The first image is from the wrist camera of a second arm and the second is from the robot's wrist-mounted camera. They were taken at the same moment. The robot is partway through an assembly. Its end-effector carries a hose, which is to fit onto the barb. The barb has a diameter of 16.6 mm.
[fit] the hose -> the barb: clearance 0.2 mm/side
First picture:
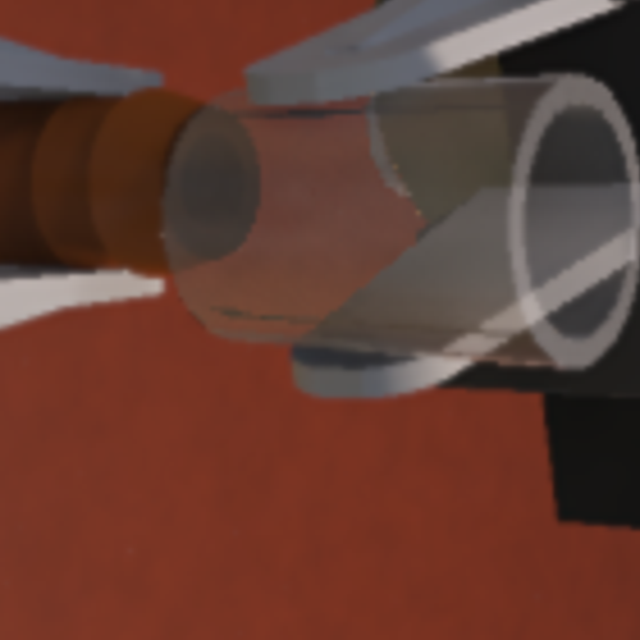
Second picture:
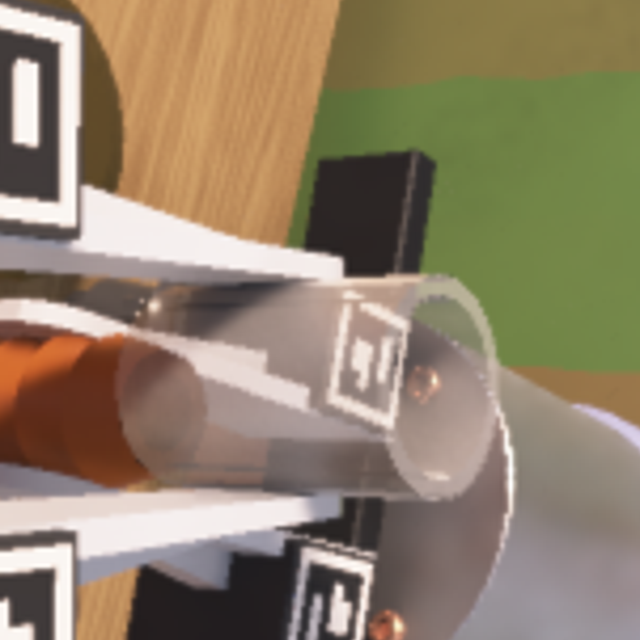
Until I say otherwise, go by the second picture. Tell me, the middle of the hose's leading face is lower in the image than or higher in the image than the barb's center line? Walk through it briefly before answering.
Leading end at [187, 386], barb at [165, 412]
Gap along the axis ≈ 2.9 mm
Pushed straight on, it lands at [166, 386]
Its miss has a component of 25.8 px up in the image
Scale that way ≈ 9.57 px/mm
Offset = 25.8 / 9.57 = 2.7 mm
Answer: higher
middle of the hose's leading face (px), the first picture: [244, 214]
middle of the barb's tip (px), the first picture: [213, 182]
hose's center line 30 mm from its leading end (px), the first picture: [570, 221]
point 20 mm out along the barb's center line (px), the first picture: [414, 182]
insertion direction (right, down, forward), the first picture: [-0.81, 0.00, 0.59]
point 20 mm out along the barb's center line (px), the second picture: [320, 415]
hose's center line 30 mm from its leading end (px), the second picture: [435, 387]
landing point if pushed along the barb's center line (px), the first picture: [217, 214]
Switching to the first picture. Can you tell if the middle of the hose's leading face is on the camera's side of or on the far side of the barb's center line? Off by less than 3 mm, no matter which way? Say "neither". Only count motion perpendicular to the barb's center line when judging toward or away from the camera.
neither
